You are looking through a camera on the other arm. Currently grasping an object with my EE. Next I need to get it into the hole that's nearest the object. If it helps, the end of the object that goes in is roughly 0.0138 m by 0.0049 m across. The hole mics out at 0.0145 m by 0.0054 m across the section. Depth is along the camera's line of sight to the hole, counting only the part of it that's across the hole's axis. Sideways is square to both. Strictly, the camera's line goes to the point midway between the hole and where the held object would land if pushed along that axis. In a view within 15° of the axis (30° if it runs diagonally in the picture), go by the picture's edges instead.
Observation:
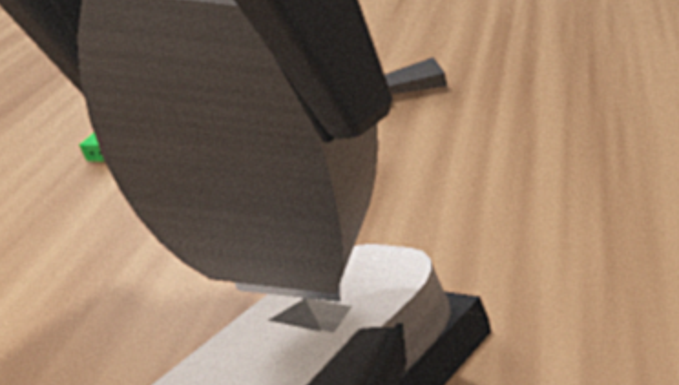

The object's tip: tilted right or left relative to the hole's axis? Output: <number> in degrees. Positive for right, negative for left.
-6
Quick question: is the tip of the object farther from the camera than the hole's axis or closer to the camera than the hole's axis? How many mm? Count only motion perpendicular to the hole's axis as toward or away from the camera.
0.0 mm
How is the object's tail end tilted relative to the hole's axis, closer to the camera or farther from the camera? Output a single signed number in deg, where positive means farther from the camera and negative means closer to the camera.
-28
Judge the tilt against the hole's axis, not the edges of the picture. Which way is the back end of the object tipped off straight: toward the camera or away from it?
The back end is tipped toward the camera.
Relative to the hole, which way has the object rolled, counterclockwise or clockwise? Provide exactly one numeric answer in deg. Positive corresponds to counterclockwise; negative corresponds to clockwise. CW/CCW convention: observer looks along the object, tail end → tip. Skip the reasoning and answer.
24
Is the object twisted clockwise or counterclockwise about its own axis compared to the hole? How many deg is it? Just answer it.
24° counterclockwise
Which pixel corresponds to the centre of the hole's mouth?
(313, 314)
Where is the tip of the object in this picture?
(296, 282)
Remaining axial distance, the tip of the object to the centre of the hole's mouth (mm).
5.5 mm
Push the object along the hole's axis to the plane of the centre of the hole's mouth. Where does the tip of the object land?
(313, 314)
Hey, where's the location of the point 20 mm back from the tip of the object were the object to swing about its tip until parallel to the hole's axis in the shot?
(227, 152)
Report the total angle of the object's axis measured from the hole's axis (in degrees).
29
